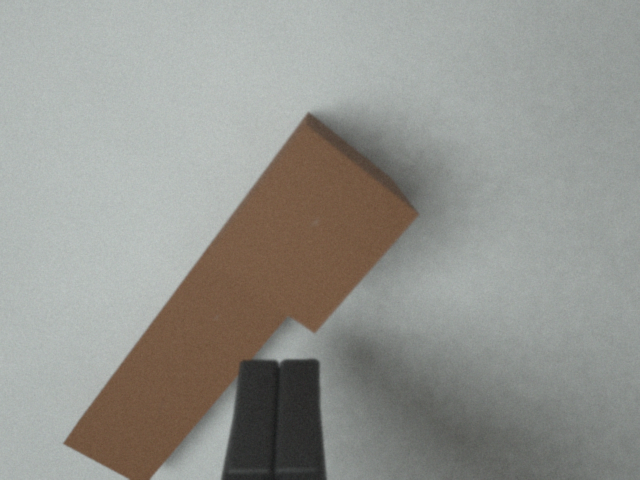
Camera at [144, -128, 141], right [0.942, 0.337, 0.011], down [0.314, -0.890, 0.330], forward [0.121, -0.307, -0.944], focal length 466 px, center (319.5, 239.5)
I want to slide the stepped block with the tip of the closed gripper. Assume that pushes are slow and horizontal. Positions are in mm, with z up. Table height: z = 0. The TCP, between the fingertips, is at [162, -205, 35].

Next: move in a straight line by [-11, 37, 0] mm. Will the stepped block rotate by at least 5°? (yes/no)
yes

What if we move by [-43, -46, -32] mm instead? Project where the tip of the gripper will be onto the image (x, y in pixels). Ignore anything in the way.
[133, 396]

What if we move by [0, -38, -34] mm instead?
[256, 407]

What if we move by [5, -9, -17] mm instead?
[293, 377]

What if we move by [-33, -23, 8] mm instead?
[132, 438]

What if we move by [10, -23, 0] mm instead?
[291, 455]
